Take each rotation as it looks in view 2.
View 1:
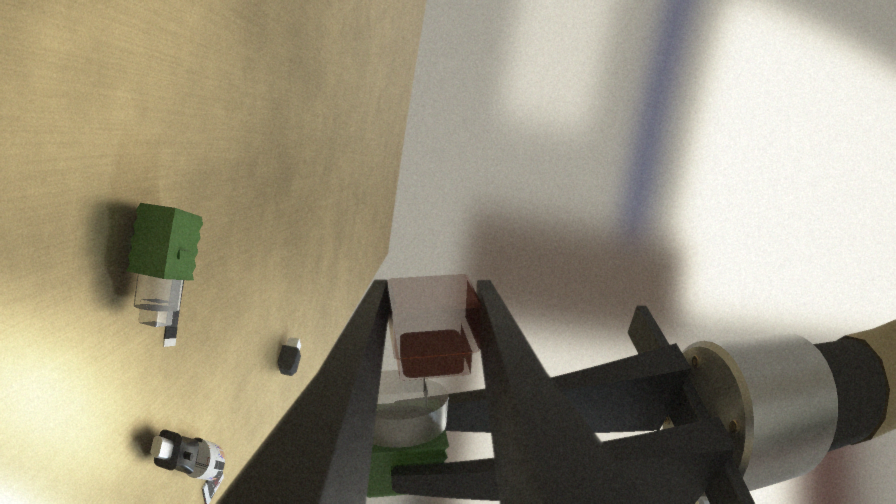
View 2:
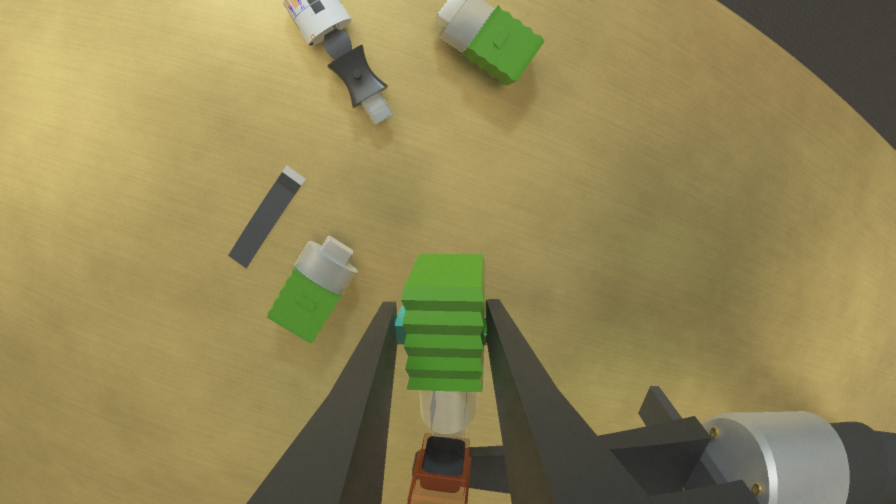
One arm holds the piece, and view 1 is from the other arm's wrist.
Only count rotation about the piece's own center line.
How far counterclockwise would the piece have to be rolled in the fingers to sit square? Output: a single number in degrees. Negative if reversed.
6
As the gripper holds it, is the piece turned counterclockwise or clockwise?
Clockwise
